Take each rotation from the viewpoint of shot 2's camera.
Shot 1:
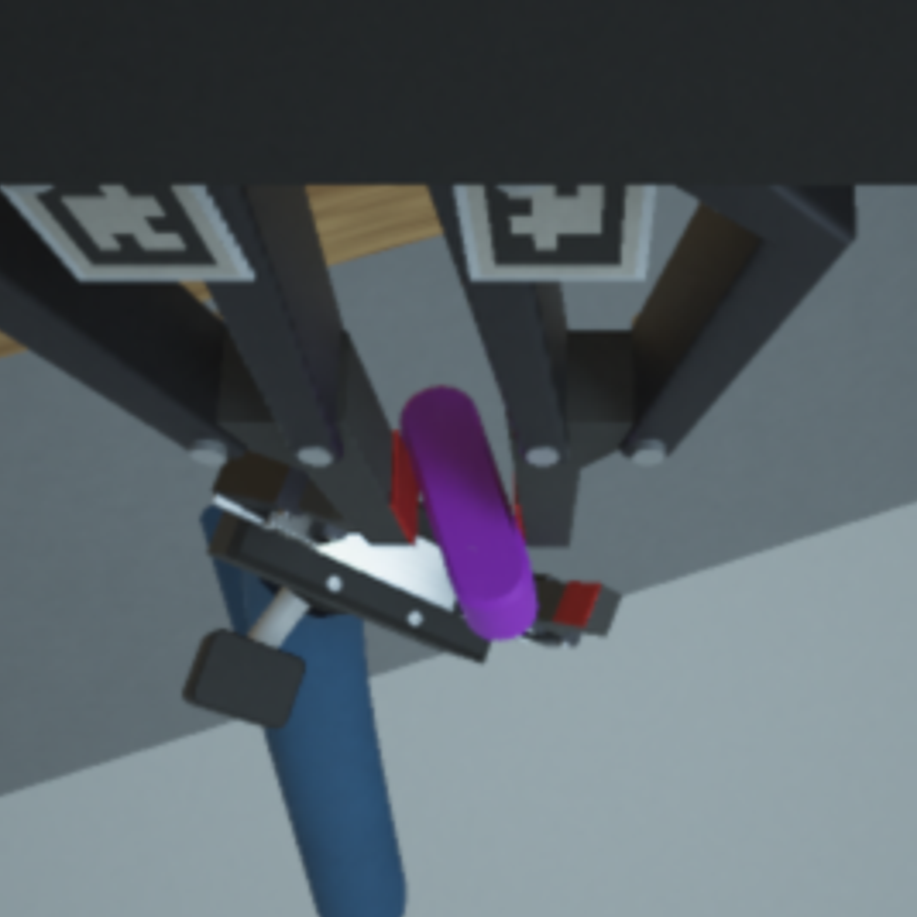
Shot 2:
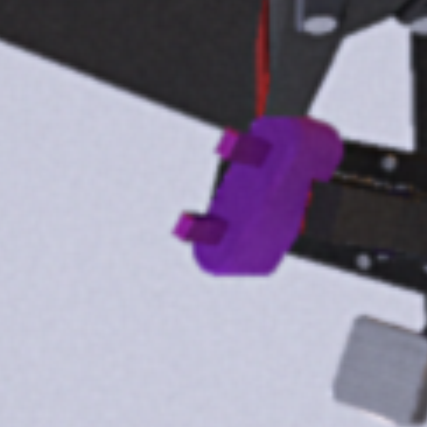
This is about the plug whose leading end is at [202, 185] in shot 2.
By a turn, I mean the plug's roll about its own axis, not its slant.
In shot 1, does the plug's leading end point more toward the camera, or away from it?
Away
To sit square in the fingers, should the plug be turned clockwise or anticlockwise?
Anticlockwise
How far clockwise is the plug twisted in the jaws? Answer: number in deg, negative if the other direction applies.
+18.7
